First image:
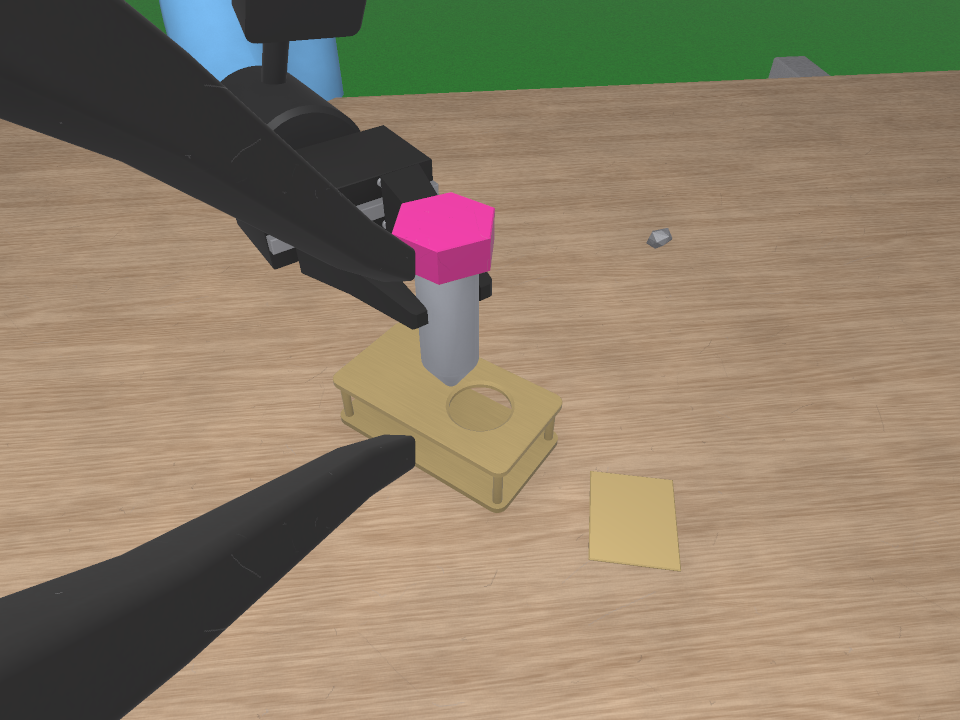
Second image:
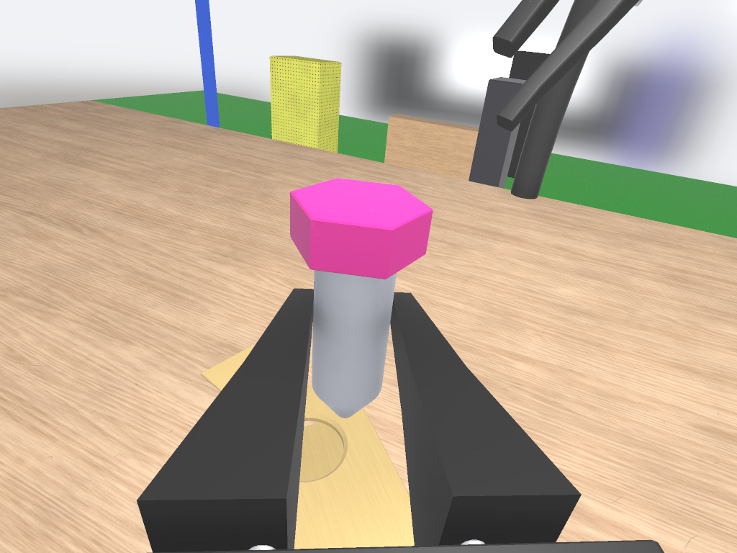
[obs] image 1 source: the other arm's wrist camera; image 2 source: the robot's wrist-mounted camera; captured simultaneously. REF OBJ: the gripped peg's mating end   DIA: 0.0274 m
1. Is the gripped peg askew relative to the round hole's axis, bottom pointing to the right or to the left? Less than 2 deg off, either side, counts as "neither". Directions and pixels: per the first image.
neither
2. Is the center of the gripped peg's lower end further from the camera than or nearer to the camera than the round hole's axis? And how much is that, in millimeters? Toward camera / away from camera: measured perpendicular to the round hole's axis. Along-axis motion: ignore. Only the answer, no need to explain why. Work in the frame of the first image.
nearer, 6.0 mm
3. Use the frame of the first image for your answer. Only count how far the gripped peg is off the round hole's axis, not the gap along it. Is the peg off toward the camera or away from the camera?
toward the camera
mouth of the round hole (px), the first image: (480, 404)
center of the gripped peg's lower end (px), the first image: (451, 381)
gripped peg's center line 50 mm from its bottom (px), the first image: (447, 301)
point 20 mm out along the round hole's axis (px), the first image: (480, 377)
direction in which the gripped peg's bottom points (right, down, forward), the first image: [0.00, 0.73, 0.69]
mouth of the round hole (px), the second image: (306, 444)
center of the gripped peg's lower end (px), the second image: (344, 411)
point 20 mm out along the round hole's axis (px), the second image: (307, 412)
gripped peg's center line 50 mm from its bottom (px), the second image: (352, 310)
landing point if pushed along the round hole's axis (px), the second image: (341, 450)
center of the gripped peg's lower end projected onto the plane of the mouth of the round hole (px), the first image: (452, 414)
